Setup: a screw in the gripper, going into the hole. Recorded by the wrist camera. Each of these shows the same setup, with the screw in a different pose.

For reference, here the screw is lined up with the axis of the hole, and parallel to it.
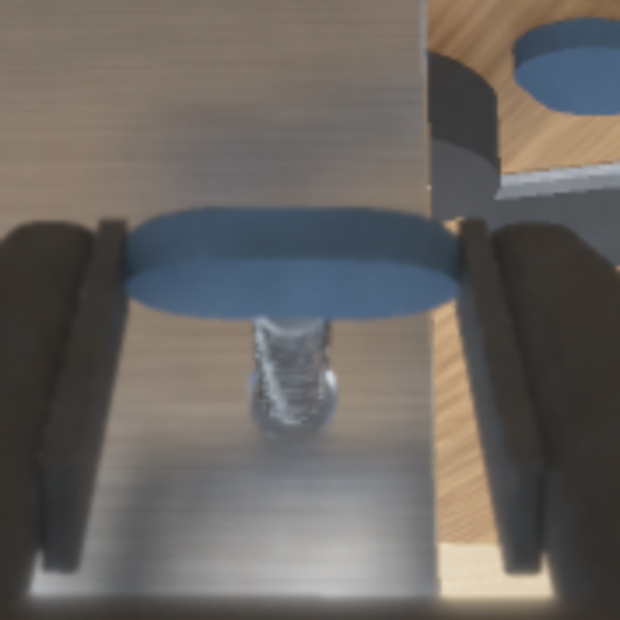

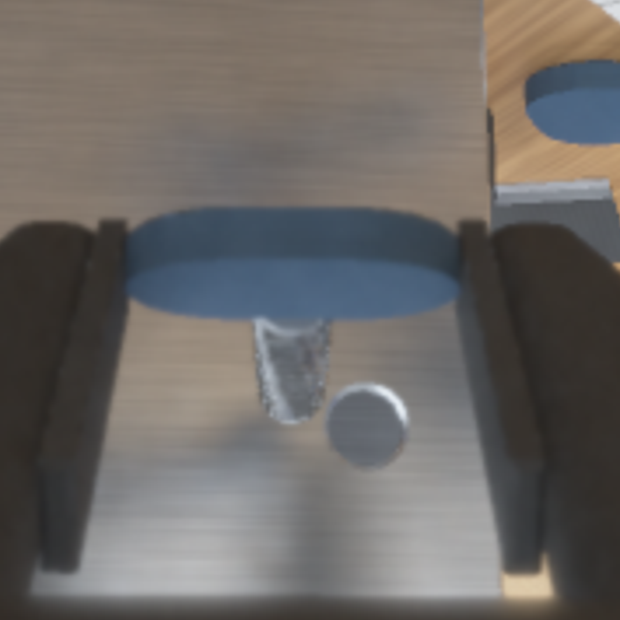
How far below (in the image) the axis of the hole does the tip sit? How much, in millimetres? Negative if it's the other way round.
-0.8

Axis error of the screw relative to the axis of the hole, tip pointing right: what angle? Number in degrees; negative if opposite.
7

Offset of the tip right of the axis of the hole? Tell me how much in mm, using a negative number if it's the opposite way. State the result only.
-8.5

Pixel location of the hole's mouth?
[366, 426]

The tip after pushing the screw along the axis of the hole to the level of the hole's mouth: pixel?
[274, 416]

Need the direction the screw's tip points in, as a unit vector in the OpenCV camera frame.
[0.00, 0.40, 0.91]

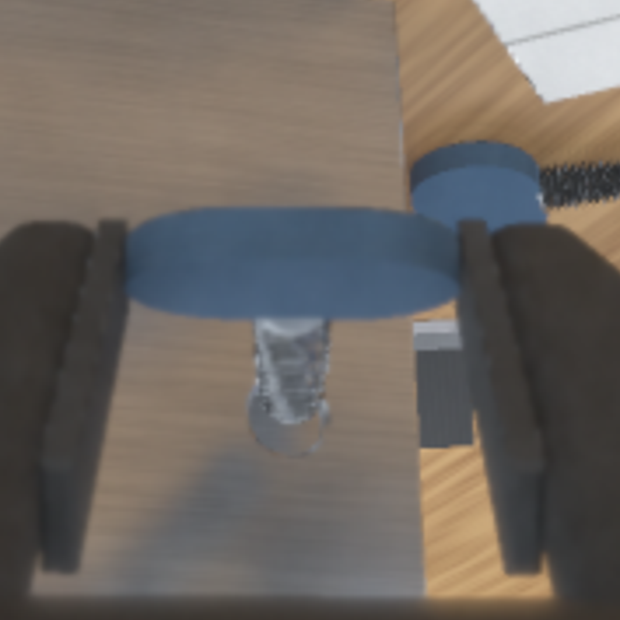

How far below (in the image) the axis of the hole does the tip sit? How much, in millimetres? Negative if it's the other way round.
1.6

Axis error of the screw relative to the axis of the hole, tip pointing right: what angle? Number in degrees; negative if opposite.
14

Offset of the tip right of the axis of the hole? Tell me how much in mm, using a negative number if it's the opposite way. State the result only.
-2.1

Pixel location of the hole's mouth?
[287, 415]

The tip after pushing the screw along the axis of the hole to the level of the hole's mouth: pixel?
[264, 430]

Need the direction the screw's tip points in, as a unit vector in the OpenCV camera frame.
[0.00, 0.40, 0.91]

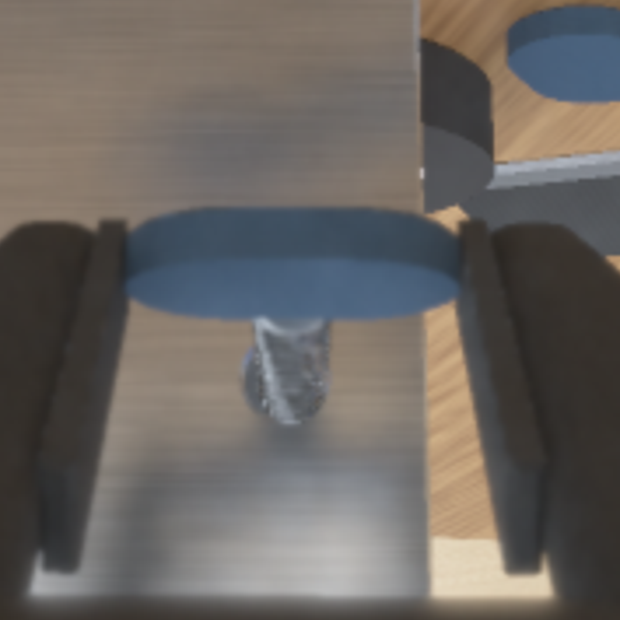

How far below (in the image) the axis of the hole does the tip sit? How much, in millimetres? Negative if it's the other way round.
1.6

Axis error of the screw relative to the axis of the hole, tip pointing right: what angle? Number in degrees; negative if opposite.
0

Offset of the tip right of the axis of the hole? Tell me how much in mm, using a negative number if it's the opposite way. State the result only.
0.6

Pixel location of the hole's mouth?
[284, 377]

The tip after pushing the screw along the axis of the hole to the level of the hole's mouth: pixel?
[292, 396]

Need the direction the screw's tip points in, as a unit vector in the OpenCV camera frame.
[0.00, 0.40, 0.91]

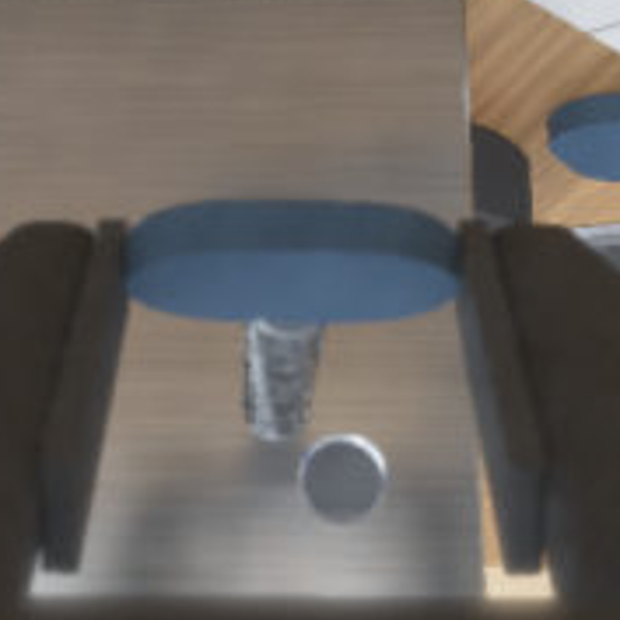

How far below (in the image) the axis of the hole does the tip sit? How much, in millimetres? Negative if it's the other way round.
-4.4

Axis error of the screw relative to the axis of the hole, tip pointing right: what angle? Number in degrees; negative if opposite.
-2

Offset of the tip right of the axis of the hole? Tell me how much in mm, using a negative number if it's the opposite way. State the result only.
-5.9

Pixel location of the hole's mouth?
[342, 479]

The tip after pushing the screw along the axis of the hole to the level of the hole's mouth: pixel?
[276, 429]

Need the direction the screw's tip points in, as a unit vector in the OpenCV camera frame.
[-0.03, 0.44, 0.90]

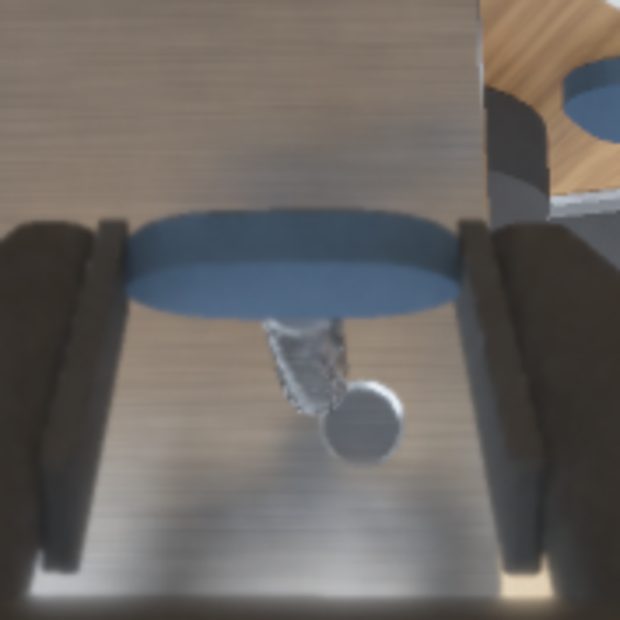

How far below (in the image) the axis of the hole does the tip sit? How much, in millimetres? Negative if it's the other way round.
-0.8

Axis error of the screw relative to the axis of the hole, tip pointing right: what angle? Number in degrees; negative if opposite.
2

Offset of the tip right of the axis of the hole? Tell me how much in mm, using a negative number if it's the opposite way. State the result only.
-4.2

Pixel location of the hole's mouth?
[361, 423]

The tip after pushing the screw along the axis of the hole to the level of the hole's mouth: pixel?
[316, 415]

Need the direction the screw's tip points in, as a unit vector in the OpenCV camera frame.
[0.05, 0.39, 0.92]

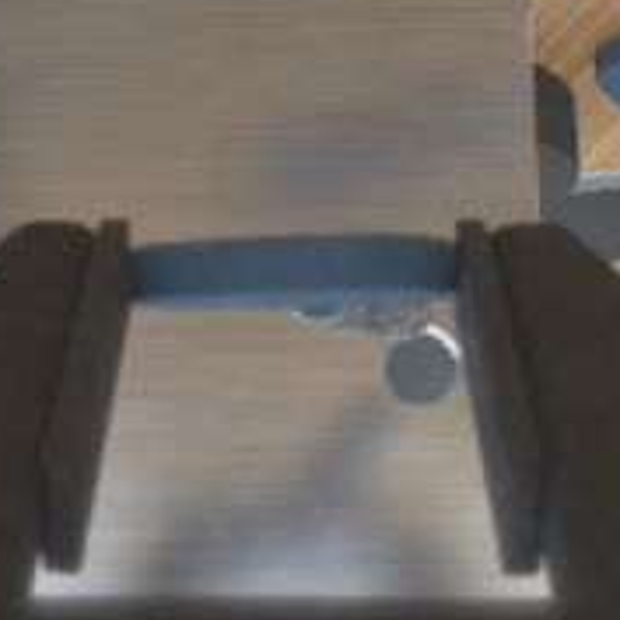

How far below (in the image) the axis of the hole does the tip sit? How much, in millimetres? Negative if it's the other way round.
0.4

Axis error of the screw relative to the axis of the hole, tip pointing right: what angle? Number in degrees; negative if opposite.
14

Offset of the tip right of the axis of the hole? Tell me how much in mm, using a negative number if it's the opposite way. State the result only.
-3.2

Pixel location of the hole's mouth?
[420, 365]

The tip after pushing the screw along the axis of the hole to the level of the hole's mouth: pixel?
[388, 369]

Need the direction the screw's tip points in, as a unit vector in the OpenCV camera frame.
[0.24, 0.21, 0.95]

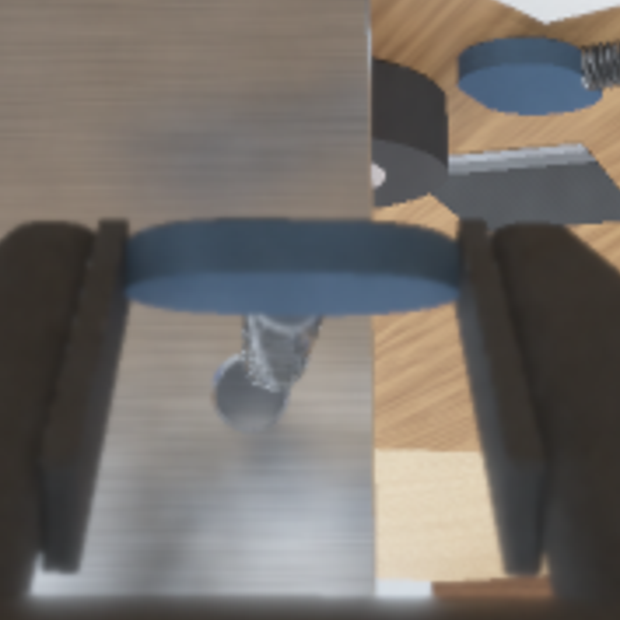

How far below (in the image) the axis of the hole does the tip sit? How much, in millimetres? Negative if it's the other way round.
1.2

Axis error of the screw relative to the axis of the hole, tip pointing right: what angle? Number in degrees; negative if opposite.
-2

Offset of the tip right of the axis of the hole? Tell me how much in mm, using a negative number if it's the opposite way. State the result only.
2.7

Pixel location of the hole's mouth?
[250, 392]

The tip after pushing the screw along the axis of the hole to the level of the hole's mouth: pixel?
[277, 404]

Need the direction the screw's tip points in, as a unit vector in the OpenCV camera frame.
[-0.04, 0.33, 0.94]
